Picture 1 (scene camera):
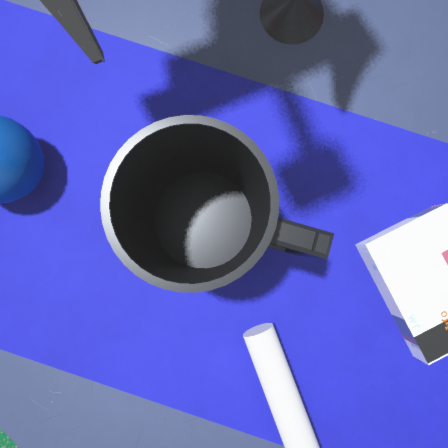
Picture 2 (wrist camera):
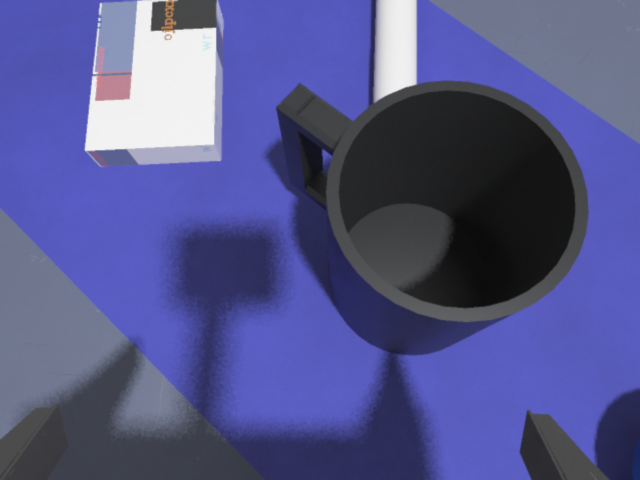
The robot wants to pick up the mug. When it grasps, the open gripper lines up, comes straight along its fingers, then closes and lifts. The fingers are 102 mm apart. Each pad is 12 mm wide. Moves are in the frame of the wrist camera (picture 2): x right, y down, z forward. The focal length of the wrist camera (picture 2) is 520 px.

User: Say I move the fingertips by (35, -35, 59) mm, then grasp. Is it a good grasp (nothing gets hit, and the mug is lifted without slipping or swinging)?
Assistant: Yes

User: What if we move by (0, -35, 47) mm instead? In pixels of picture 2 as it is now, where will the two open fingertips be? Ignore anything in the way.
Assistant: (137, 260) and (463, 262)

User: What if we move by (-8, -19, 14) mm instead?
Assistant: (59, 329) and (468, 333)

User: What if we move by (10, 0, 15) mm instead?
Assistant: (131, 404) and (539, 409)

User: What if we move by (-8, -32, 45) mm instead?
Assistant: (110, 271) and (440, 273)
